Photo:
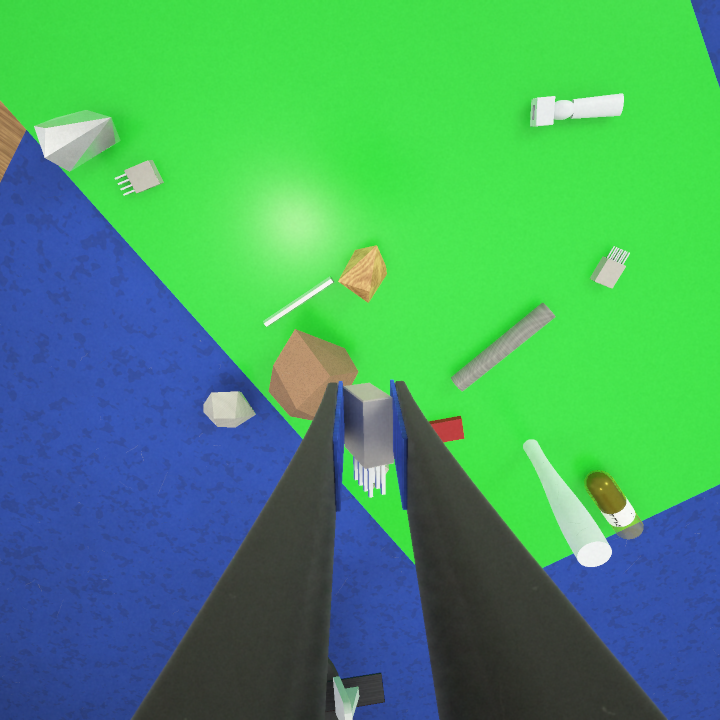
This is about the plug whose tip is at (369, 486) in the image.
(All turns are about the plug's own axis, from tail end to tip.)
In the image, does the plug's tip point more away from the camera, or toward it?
Away
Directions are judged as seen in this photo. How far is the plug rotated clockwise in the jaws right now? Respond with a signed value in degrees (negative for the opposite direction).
-20.8
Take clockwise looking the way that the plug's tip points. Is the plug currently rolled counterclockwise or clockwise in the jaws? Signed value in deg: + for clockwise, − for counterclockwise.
-20.8
